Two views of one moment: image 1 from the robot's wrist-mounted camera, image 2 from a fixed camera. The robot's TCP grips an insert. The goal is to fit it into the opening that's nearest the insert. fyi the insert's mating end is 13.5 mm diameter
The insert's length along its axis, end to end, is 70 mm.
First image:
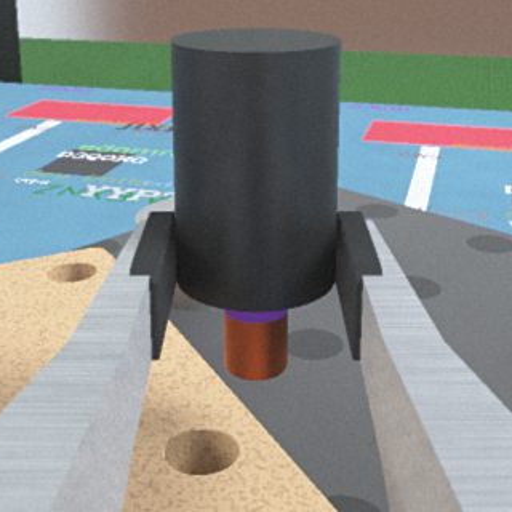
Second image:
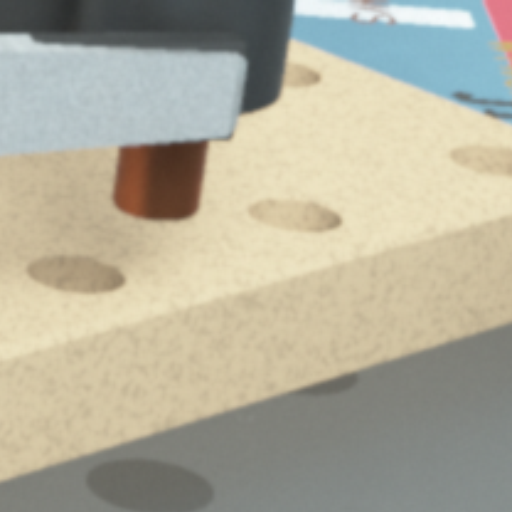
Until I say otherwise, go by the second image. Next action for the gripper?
Move the insert 10.6 mm to the left and 8.1 mm away from the viewer. Then slide it straight in.
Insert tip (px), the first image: (255, 364)
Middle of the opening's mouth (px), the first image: (201, 450)
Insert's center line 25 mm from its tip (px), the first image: (255, 255)
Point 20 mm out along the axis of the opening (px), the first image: (200, 364)
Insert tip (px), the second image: (155, 206)
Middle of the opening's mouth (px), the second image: (76, 274)
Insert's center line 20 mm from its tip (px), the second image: (172, 82)
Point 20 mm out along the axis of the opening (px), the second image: (92, 155)
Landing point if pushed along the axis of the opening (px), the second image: (141, 301)
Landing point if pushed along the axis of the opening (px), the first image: (255, 430)

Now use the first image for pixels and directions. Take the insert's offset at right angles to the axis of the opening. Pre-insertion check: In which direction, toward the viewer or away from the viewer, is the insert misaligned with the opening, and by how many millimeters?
Away from the viewer, 6.6 mm

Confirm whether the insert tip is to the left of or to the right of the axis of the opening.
Right

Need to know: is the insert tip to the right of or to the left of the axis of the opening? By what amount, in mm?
11.6 mm right

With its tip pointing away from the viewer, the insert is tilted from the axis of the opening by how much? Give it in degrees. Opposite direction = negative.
0
